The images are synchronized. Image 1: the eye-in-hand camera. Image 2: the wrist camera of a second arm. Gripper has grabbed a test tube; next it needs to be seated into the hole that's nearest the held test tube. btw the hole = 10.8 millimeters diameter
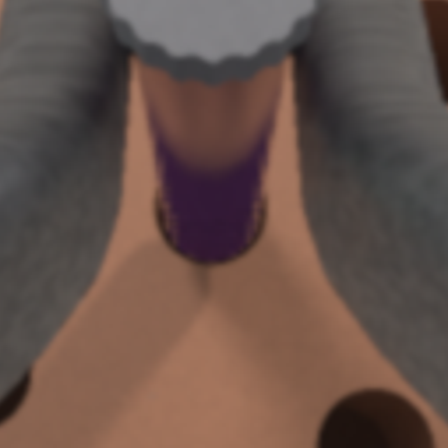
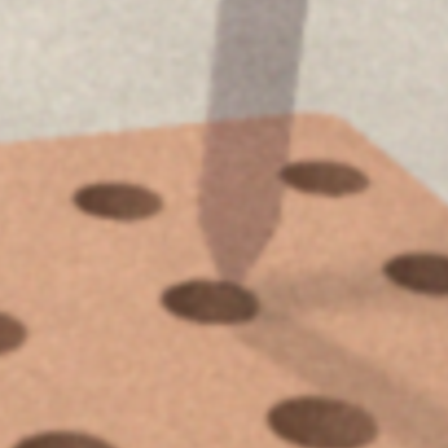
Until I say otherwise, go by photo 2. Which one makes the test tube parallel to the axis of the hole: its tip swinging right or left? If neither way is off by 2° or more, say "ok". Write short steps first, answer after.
Tip at [230, 282]
20 mm back along its center line: [250, 106]
If it were straight, that would be at [249, 105]
The difference has a component of 0.7 px right
At about 10.05 px/mm, that's 0.7 / 10.05 = 0.1 mm
Its rear end leans asin(0.1 / 20) = 0° that way
Answer: ok

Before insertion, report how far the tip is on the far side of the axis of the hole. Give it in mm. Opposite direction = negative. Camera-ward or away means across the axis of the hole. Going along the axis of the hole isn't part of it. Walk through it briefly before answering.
Tip at [230, 282], hole at [210, 302]
Gap along the axis ≈ 2.6 mm
Pushed straight in, it lands at [228, 304]
Its miss has a component of 0.8 px closer to the camera
Scale that way ≈ 4.28 px/mm
Offset = 0.8 / 4.28 = 0.2 mm
Answer: -0.2
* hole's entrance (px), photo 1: [210, 206]
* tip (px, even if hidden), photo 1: [211, 223]
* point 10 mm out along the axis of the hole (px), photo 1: [211, 191]
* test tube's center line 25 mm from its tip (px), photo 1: [211, 185]
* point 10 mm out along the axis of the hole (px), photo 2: [219, 216]
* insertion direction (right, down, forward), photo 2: [-0.01, 0.87, 0.50]
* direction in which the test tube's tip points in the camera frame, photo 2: [-0.02, 0.86, 0.50]
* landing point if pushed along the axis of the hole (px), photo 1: [211, 226]

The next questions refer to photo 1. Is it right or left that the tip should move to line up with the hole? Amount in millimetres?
0.1 mm left
